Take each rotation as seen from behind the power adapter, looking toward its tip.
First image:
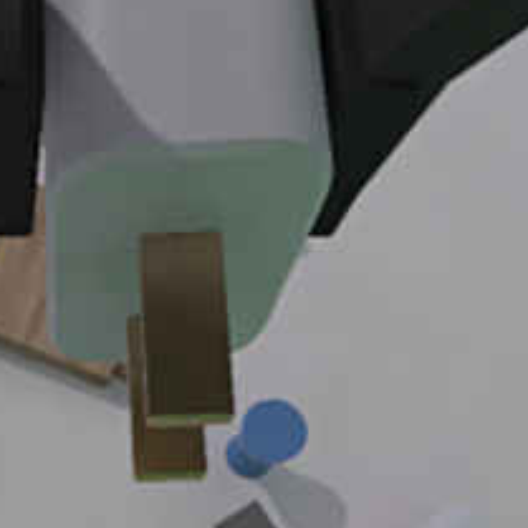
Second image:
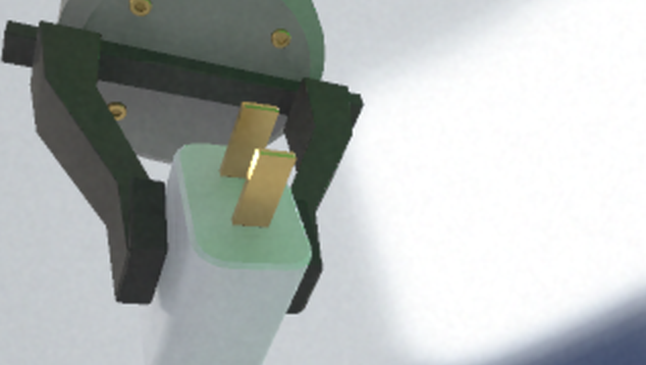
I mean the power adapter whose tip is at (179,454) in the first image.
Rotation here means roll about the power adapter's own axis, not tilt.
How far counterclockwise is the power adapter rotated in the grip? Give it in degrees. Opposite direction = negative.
-5
